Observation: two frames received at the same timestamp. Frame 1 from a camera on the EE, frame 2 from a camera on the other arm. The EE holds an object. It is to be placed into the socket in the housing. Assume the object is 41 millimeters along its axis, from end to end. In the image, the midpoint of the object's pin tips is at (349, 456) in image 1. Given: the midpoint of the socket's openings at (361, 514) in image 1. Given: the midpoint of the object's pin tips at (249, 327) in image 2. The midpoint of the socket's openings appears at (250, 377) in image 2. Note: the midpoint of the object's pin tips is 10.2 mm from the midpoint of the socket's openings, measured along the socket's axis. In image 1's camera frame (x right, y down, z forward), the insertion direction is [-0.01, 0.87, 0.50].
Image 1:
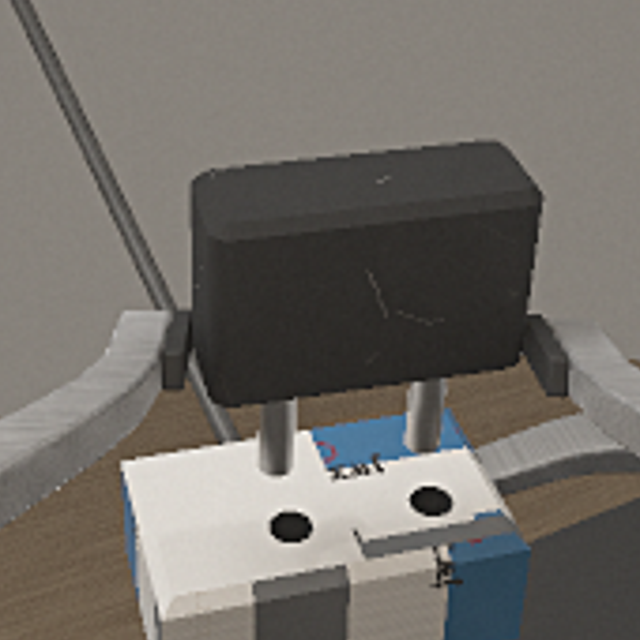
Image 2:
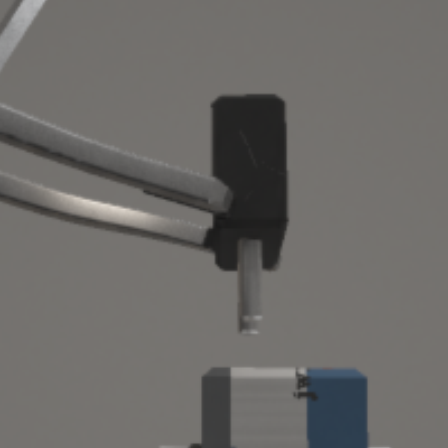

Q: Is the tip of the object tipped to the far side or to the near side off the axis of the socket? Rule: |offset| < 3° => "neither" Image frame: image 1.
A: neither

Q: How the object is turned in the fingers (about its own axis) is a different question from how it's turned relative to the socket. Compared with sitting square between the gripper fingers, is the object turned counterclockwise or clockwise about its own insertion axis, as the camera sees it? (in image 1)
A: Counterclockwise

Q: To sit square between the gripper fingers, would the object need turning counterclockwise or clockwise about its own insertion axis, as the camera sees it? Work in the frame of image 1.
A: Clockwise

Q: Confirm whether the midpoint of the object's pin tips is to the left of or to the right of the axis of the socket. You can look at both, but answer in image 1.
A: left

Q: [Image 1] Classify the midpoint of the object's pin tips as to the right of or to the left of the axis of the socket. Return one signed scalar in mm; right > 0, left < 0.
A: -2

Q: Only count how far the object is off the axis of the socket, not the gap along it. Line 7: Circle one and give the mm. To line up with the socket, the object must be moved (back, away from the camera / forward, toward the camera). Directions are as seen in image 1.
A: Back, away from the camera, 1 mm

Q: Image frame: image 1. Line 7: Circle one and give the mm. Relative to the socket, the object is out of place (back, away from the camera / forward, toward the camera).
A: Forward, toward the camera, 1 mm

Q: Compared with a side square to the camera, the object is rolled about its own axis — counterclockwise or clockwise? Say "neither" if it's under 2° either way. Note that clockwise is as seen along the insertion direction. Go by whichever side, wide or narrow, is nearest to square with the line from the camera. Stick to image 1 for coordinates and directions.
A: counterclockwise
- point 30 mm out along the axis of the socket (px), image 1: (372, 327)
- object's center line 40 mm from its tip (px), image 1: (366, 185)
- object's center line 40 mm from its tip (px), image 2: (246, 135)
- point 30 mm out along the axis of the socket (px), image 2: (250, 228)
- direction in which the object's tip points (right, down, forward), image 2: [0.01, 0.99, -0.11]
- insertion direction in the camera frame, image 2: [0.00, 0.99, -0.12]
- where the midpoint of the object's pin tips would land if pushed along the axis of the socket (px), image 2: (249, 378)
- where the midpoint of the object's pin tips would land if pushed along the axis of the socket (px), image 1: (346, 517)

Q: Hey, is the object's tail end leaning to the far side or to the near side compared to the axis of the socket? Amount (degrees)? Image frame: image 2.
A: near side, 0.3°
